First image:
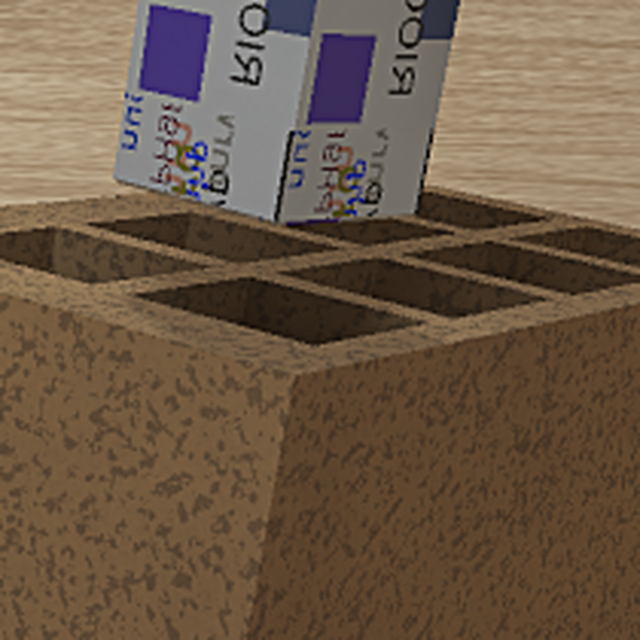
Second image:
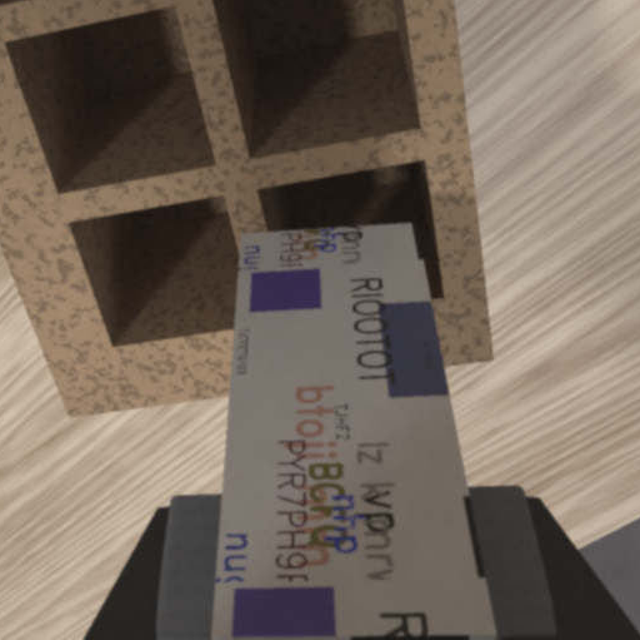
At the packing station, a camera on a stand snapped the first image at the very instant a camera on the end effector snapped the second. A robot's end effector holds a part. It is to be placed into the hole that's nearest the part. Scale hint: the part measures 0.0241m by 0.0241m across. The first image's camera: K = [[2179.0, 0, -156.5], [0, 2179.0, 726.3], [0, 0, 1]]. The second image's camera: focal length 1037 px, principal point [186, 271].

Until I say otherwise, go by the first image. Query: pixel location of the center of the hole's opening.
[279, 309]
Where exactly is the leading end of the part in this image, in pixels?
[264, 200]
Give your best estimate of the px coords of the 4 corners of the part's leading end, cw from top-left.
[119, 183], [253, 177], [410, 217], [276, 225]
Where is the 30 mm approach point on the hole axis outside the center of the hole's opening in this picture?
[328, 33]
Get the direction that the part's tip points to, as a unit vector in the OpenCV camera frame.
[-0.10, 0.91, 0.40]
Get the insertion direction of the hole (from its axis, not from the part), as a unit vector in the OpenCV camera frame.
[-0.10, 0.91, 0.40]
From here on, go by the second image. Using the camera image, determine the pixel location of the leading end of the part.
[331, 297]
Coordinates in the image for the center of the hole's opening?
[353, 244]
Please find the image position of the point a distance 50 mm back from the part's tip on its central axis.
[347, 569]
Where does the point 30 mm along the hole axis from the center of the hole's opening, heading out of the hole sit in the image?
[364, 368]
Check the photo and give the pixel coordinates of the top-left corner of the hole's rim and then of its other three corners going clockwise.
[257, 189], [425, 159], [444, 298], [288, 321]
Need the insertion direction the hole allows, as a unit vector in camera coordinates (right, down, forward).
[0.08, -0.55, 0.83]
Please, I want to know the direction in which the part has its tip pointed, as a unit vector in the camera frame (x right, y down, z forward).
[0.08, -0.55, 0.83]
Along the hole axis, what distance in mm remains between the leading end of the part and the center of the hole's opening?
12 mm
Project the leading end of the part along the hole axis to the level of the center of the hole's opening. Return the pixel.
[329, 254]
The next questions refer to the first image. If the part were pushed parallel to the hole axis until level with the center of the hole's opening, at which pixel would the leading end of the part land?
[246, 302]
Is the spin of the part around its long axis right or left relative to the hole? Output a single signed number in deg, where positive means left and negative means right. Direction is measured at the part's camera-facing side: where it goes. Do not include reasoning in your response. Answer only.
+6.8
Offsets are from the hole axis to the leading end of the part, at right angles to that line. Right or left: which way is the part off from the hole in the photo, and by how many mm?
Left, 4 mm
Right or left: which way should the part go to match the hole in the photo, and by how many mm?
Right, 4 mm
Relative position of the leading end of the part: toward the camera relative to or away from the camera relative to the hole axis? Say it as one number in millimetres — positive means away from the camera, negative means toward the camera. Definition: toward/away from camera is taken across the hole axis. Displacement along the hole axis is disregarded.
+1
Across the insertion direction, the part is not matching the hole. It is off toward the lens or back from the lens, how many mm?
Back from the lens, 1 mm.
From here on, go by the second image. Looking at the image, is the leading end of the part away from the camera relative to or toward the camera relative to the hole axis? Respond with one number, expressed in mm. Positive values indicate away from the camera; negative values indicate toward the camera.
+1
